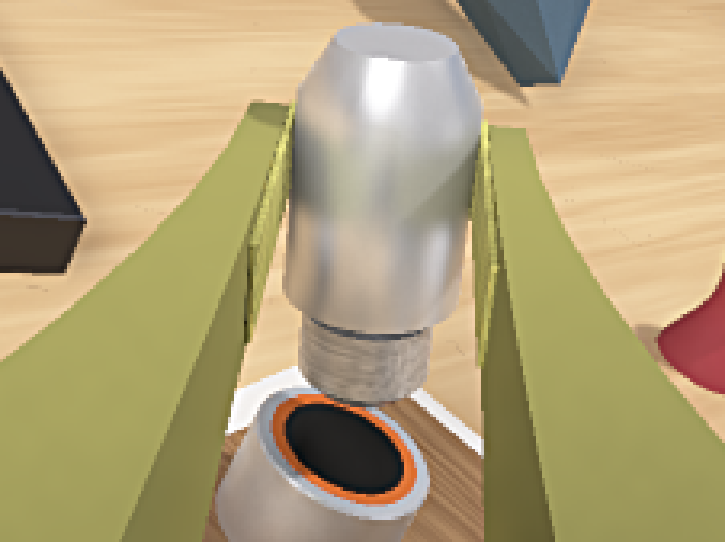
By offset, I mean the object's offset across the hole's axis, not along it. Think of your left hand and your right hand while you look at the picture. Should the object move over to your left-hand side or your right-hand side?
It should move over to the right-hand side.
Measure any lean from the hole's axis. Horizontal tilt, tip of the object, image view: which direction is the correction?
Left
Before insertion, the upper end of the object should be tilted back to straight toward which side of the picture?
Right
